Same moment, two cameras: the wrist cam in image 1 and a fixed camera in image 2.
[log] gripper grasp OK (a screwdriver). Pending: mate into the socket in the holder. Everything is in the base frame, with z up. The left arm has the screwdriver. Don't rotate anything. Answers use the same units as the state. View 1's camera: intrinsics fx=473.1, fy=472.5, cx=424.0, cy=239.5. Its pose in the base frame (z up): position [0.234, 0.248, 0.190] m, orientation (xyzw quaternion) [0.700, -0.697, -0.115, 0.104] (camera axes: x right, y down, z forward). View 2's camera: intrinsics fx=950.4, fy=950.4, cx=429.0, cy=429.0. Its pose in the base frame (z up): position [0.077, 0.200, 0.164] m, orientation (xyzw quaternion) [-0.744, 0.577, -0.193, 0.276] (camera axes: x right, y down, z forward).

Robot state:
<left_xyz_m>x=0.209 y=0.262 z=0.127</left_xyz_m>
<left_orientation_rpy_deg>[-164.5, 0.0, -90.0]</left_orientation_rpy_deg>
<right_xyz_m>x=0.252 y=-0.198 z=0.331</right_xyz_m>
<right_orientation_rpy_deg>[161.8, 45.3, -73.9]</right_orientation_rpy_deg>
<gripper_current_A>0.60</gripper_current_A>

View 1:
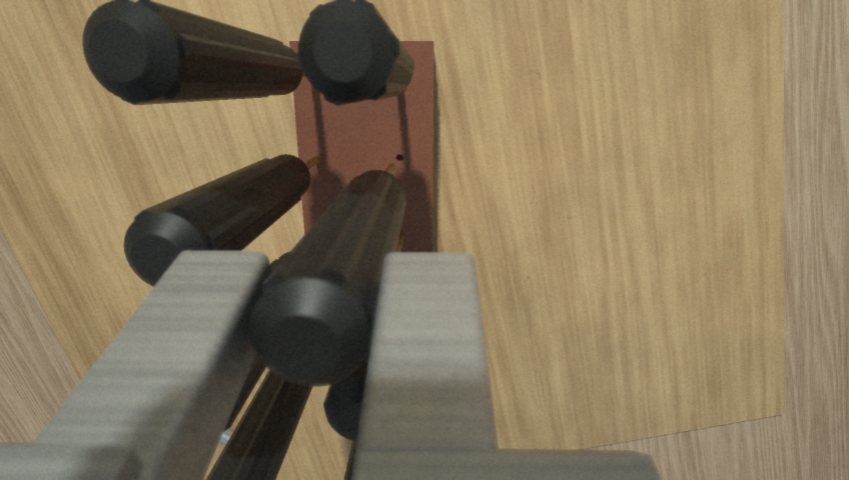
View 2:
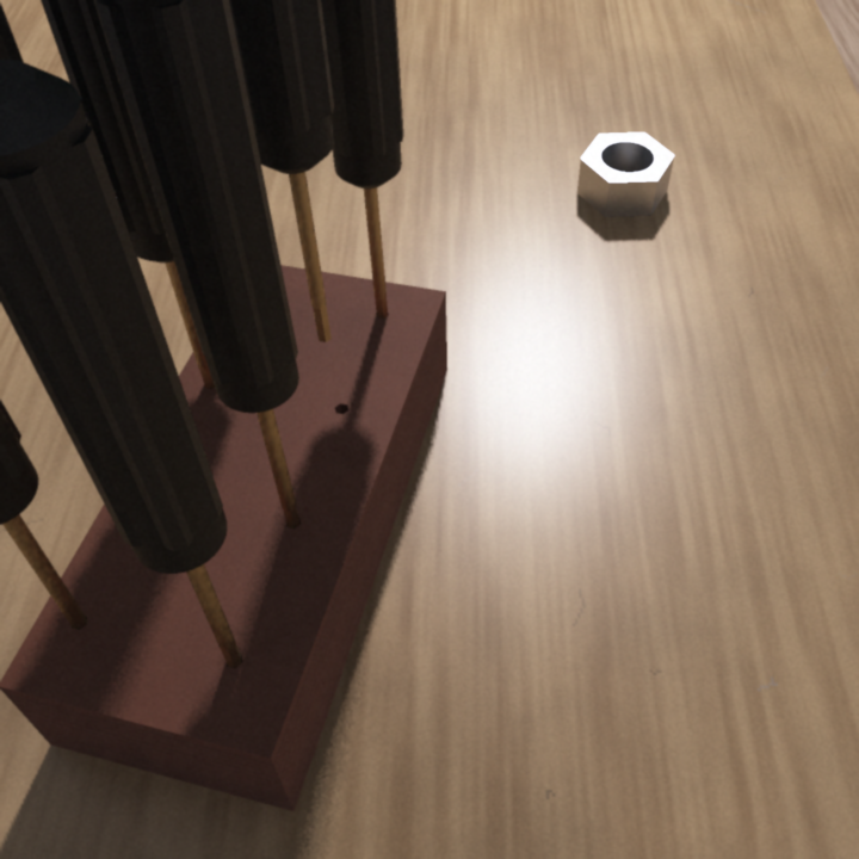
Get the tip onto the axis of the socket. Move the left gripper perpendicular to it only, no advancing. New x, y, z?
x=0.209 y=0.261 z=0.127

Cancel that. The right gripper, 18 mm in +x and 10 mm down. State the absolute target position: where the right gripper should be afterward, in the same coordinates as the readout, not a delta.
x=0.270 y=-0.198 z=0.321
